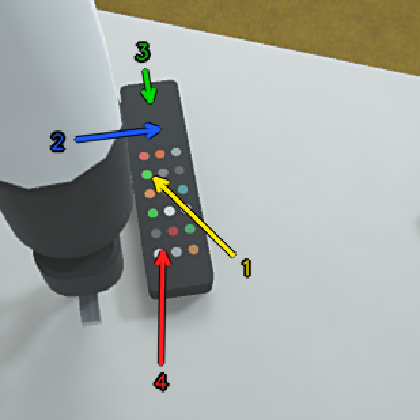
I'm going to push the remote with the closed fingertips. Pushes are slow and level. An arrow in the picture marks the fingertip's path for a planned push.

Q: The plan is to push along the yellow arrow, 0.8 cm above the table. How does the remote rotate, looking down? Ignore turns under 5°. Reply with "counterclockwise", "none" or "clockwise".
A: clockwise
